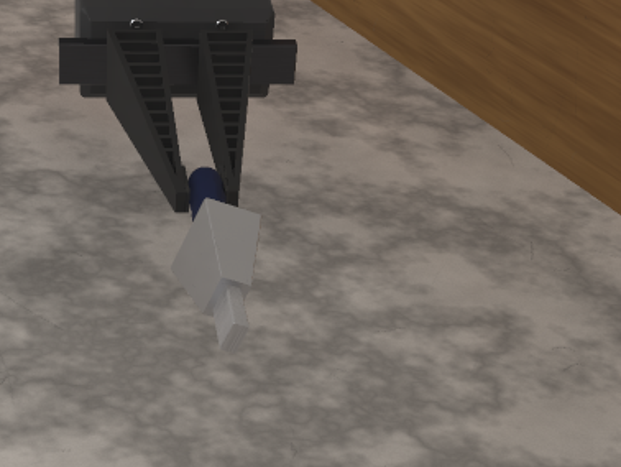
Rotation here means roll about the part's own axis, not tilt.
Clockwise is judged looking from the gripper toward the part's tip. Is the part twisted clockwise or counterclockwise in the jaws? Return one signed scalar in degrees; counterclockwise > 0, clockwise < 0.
+20.6
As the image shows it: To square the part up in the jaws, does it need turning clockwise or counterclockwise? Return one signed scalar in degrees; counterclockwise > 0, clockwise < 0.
+20.6
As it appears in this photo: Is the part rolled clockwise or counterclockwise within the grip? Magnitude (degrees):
20.6° clockwise
